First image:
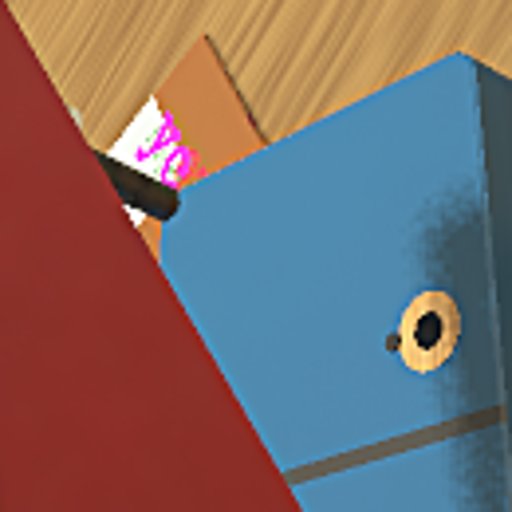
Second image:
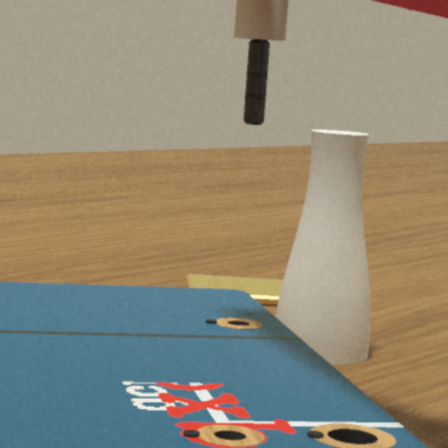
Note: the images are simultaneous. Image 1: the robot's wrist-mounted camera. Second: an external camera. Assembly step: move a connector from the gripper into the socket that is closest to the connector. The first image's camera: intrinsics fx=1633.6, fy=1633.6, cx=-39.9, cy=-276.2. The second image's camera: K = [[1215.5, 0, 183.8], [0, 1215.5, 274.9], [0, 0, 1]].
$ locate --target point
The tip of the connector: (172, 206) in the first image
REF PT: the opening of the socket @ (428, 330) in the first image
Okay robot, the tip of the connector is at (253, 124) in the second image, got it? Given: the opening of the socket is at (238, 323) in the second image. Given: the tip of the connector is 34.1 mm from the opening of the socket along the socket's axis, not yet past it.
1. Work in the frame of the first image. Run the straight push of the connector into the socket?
Yes. It's lined up and straight, so guide it straight in.
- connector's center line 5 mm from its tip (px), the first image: (131, 187)
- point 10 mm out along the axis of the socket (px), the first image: (357, 295)
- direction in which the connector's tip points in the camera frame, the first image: [0.82, 0.47, 0.33]
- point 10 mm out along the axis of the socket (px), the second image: (243, 266)
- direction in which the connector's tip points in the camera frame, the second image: [-0.06, 0.98, 0.18]
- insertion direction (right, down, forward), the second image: [-0.07, 0.98, 0.18]
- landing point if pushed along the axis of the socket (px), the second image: (237, 323)
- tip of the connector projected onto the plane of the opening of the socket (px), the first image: (427, 331)
